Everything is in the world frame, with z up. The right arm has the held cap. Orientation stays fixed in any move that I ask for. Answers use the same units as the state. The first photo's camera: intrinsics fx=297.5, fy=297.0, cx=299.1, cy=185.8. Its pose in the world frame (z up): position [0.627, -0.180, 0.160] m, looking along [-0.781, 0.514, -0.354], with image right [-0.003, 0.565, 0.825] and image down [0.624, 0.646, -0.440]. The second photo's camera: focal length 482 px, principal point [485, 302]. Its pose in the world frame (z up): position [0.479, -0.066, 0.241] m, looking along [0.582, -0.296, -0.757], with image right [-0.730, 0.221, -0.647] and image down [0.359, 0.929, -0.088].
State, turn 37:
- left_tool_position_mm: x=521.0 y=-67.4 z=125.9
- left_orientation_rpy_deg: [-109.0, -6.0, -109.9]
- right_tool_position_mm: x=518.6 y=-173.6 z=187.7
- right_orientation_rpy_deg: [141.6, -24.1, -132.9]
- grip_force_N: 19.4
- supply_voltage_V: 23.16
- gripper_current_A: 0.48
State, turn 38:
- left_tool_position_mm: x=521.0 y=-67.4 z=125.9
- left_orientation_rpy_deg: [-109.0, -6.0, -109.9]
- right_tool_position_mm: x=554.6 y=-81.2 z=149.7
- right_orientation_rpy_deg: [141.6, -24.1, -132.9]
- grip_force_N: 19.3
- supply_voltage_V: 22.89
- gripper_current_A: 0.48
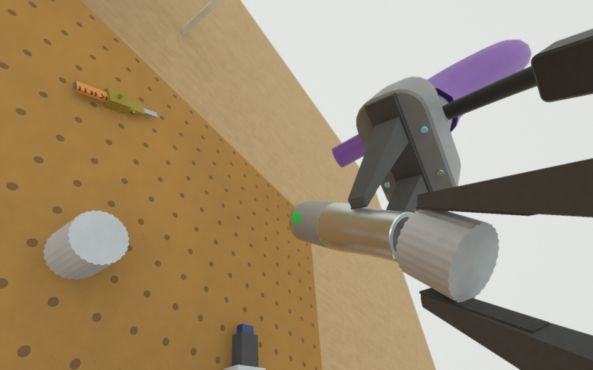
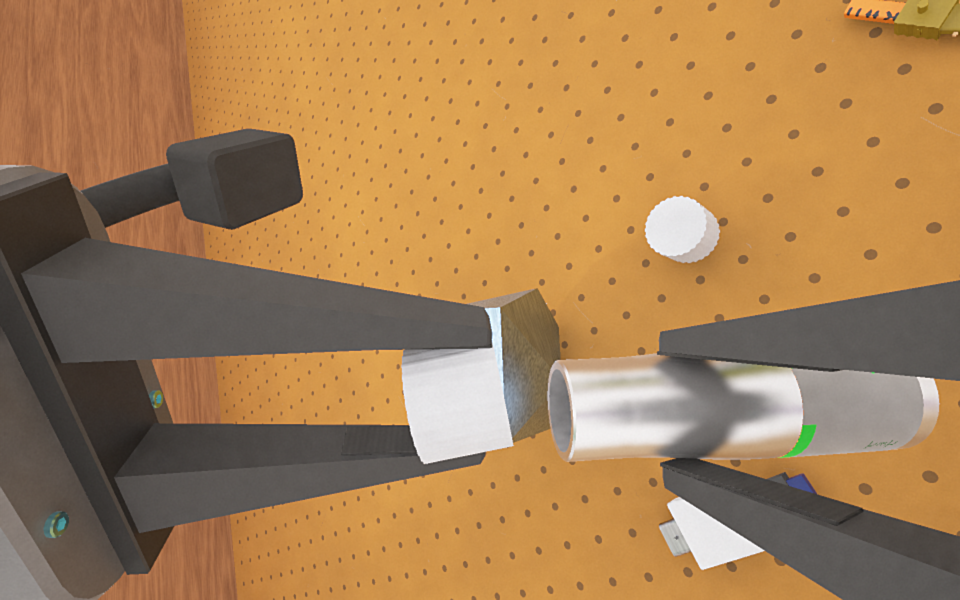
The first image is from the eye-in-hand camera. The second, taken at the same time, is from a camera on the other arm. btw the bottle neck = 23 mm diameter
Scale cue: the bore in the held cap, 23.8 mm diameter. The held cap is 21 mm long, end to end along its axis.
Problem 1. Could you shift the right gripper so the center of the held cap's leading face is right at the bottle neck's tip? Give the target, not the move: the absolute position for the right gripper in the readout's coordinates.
x=544.1 y=-72.7 z=143.9

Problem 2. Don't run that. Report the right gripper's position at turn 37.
x=518.6 y=-173.6 z=187.7
